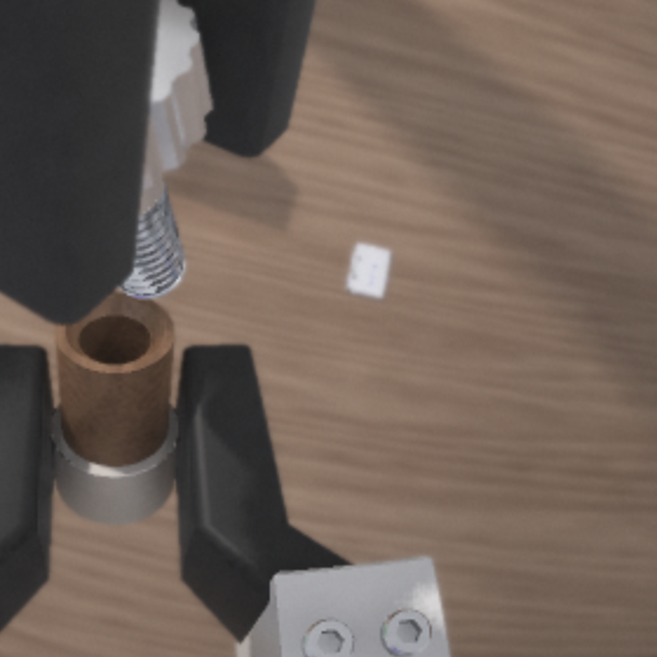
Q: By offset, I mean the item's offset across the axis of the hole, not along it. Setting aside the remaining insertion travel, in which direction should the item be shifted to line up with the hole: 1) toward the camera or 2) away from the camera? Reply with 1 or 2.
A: 2
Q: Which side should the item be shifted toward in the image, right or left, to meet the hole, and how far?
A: Left, 3.8 mm
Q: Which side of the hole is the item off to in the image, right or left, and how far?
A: Right, 3.8 mm
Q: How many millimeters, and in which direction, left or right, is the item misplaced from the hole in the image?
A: 3.8 mm, right
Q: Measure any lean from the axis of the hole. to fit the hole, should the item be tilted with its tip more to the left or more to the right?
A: left
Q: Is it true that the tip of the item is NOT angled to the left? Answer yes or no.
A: yes
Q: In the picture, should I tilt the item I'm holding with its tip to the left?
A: Yes
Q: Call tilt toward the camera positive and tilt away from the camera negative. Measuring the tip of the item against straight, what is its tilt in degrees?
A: -17°
